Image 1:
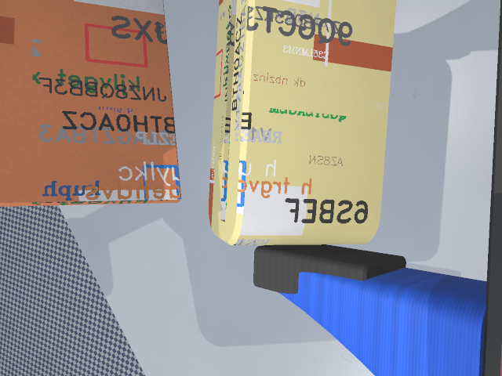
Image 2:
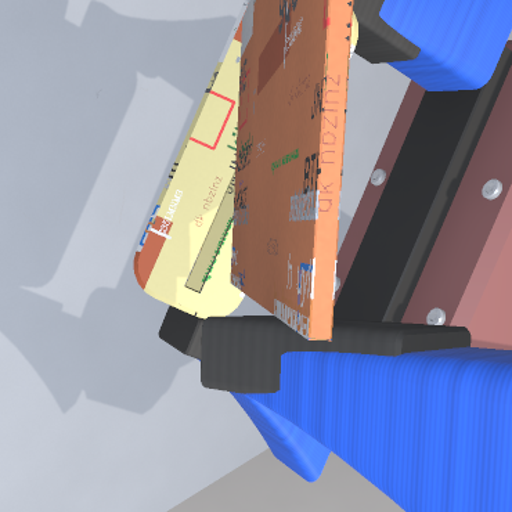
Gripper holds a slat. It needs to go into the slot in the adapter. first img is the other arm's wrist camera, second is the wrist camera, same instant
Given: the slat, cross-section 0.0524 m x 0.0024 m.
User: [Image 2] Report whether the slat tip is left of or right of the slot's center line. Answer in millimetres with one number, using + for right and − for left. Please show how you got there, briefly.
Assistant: Tip at [241, 154], slot at [241, 178]
Gap along the axis ≈ 13.2 mm
Pushed straight in, it lands at [238, 164]
Its miss has a component of 3.3 px left
Scale that way ≈ 4.54 px/mm
Offset = 3.3 / 4.54 = 0.7 mm
Final answer: -0.7

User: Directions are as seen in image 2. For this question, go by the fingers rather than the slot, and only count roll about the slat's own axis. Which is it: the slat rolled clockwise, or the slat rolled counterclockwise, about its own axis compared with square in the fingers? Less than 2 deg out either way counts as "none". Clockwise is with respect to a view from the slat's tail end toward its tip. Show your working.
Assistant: Across its tip, its midline runs from [235, 283] to [248, 19]
Square in the fingers, that would run from [236, 283] to [247, 19]
So it's rolled about 0°
Final answer: none

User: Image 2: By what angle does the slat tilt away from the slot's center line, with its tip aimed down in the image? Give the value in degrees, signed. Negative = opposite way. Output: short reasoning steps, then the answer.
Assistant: Tip at [241, 154]
50 mm back along its center line: [281, 119]
If it were straight, that would be at [263, 95]
The difference has a component of 24.2 px down in the image
At about 7.36 px/mm, that's 24.2 / 7.36 = 3.3 mm
Its tail end leans asin(3.3 / 50) = 4° that way, so its tip points up in the image
Final answer: -4

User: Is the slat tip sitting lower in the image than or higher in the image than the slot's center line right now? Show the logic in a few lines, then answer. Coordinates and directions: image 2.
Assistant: Tip at [241, 154], slot at [241, 178]
Gap along the axis ≈ 13.2 mm
Pushed straight in, it lands at [238, 164]
Its miss has a component of 13.6 px up in the image
Scale that way ≈ 4.6 px/mm
Offset = 13.6 / 4.6 = 3.0 mm
Final answer: higher

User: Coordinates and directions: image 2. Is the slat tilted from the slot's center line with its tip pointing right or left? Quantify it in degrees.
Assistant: 3 deg left

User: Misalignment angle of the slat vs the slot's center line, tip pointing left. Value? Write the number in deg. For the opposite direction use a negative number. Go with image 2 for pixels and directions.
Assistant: 3

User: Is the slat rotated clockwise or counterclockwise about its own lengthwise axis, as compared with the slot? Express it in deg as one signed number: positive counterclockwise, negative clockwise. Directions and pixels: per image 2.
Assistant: 22

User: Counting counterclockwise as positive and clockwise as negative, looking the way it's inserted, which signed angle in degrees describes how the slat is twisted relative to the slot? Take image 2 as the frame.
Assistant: 22°
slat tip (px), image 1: [170, 88]
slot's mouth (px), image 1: [228, 104]
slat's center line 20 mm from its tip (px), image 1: [73, 80]
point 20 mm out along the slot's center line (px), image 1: [139, 95]
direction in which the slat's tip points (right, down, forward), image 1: [0.92, -0.01, 0.40]
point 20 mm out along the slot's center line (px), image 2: [247, 164]
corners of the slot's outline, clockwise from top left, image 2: [283, 59], [300, 67], [200, 293], [183, 286]
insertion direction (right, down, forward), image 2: [0.00, -0.07, 1.00]
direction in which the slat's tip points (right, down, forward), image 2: [-0.05, -0.14, 0.99]
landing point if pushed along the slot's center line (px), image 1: [227, 95]

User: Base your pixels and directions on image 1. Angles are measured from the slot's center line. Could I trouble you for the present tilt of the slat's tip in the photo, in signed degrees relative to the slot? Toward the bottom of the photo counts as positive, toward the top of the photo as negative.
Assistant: -2°

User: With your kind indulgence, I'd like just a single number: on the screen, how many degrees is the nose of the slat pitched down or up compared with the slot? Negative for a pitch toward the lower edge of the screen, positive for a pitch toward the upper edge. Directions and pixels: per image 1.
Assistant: +2°
